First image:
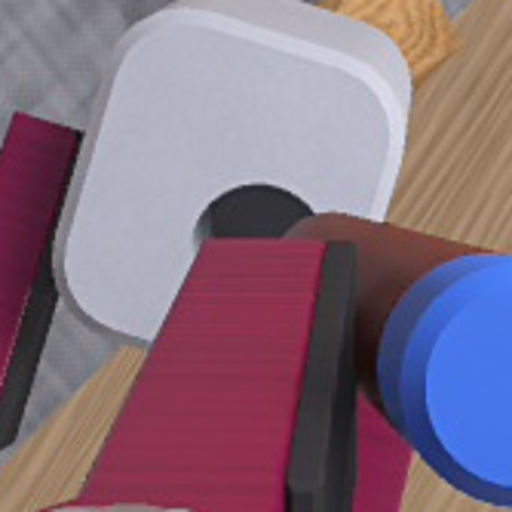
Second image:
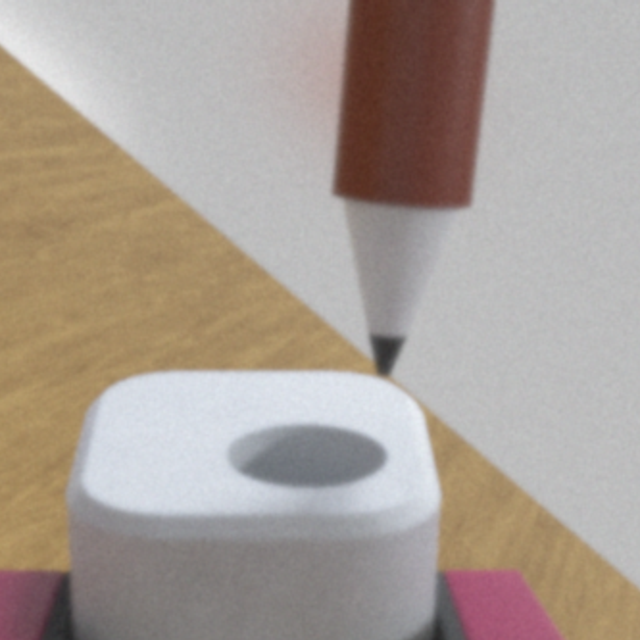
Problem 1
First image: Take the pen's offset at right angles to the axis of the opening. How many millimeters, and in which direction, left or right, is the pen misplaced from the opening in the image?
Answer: 6.1 mm, right
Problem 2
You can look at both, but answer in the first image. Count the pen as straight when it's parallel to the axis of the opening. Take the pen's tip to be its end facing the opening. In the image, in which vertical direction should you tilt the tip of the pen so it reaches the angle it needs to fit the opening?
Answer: Up
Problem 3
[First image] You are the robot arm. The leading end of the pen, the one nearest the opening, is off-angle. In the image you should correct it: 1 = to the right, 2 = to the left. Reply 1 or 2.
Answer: 1
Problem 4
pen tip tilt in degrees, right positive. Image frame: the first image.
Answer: -7
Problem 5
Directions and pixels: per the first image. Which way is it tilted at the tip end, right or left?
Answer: left
